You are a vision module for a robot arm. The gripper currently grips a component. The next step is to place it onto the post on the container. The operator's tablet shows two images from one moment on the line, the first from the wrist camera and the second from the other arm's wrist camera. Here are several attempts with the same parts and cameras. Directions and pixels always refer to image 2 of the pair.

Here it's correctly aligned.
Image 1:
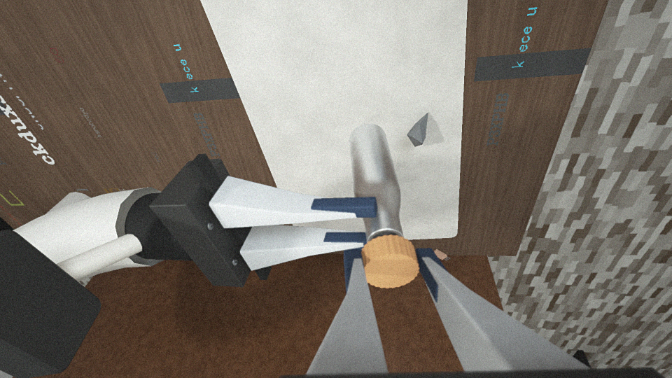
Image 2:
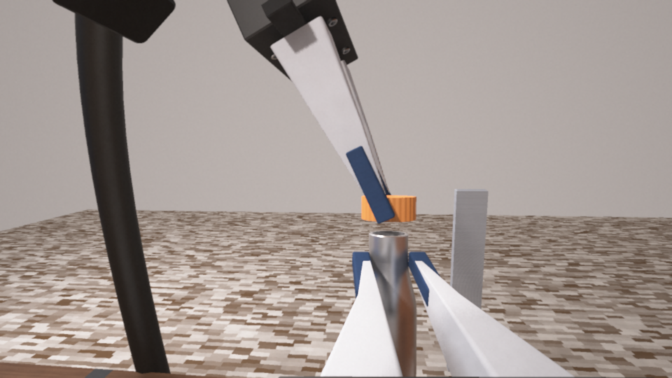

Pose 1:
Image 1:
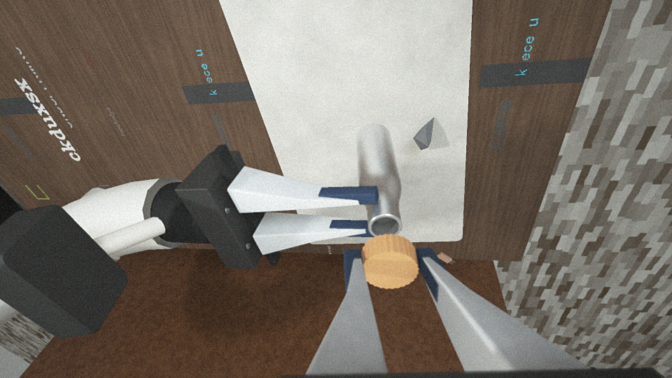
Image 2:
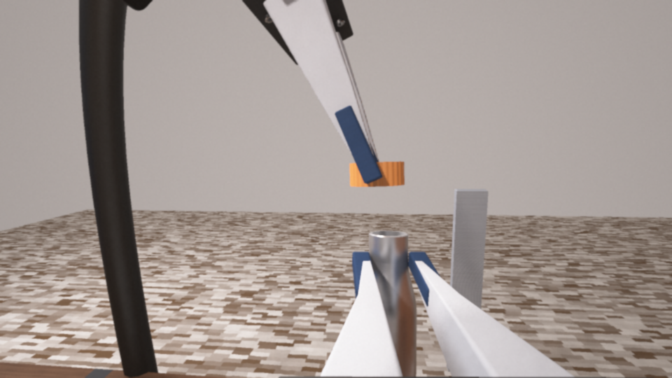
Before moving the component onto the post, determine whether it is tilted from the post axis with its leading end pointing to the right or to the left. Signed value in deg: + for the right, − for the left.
2
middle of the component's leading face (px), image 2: (377, 185)
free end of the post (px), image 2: (388, 233)
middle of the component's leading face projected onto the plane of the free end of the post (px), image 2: (376, 233)

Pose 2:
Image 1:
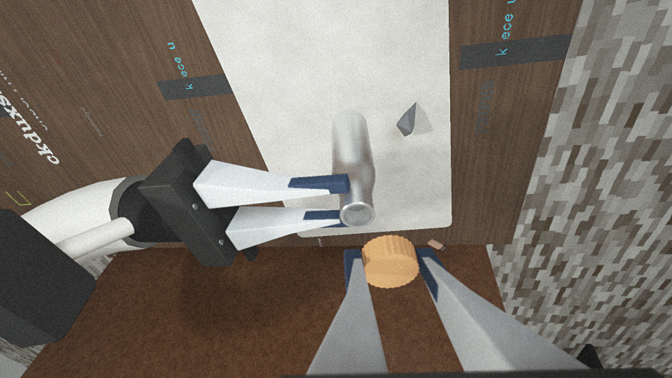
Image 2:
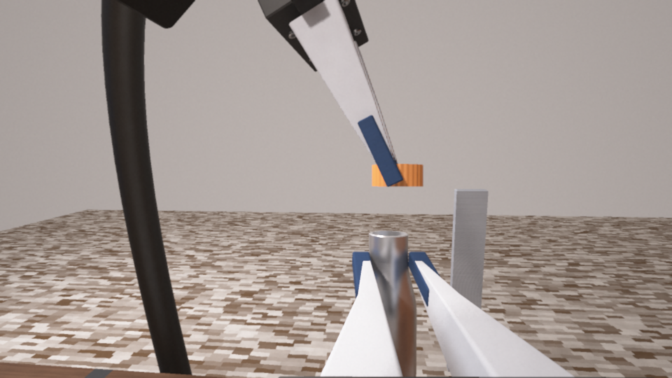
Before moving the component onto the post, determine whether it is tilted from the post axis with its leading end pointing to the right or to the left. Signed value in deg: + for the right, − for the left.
0
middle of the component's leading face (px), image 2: (397, 186)
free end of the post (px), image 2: (388, 233)
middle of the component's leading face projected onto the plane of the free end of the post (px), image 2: (396, 229)

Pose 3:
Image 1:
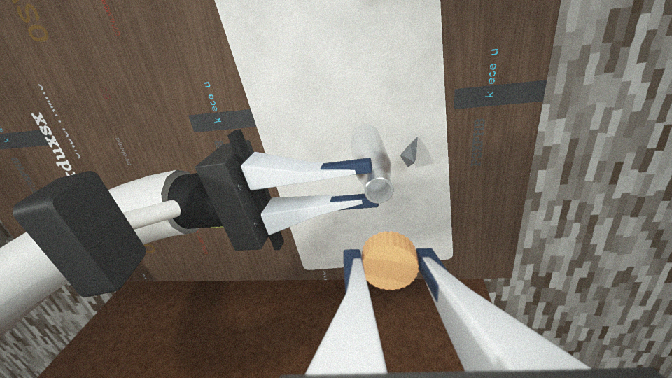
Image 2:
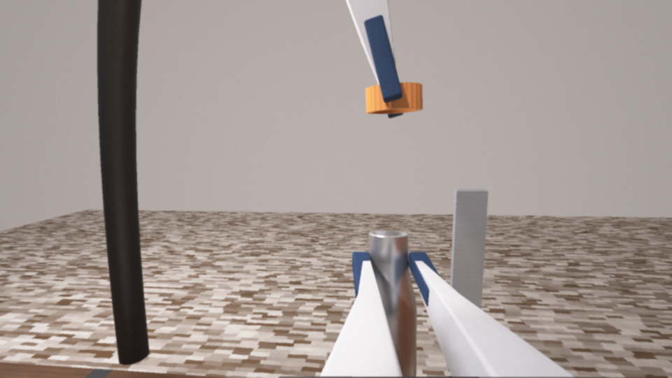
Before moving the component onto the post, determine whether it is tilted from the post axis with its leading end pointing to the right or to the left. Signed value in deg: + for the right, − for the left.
2
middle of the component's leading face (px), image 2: (394, 111)
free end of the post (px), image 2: (388, 233)
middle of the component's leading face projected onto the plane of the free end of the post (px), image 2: (393, 234)
